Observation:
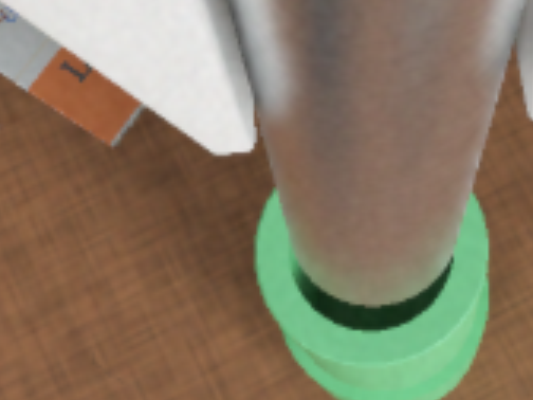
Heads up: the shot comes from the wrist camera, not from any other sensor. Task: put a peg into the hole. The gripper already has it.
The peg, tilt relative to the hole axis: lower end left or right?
Left

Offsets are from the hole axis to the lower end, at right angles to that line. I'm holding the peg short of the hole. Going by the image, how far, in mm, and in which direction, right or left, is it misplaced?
1 mm, right

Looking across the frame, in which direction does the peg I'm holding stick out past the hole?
To the right.

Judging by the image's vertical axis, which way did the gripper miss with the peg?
Down

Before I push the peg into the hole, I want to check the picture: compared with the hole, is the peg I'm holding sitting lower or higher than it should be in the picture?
lower

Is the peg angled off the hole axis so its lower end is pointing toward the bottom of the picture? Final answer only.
Yes
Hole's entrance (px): (371,248)
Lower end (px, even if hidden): (373,224)
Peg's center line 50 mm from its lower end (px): (375,73)
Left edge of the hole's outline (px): (288,248)
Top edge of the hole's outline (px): (372,167)
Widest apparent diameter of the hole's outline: 166 px
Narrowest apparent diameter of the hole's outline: 162 px
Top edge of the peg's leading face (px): (374,155)
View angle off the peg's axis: 14°
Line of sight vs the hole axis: 11°
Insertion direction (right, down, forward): [-0.02, 0.26, 0.96]
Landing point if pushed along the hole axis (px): (380,254)
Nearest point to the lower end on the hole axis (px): (363,216)
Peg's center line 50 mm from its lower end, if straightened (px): (347,99)
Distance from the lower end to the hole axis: 1 mm
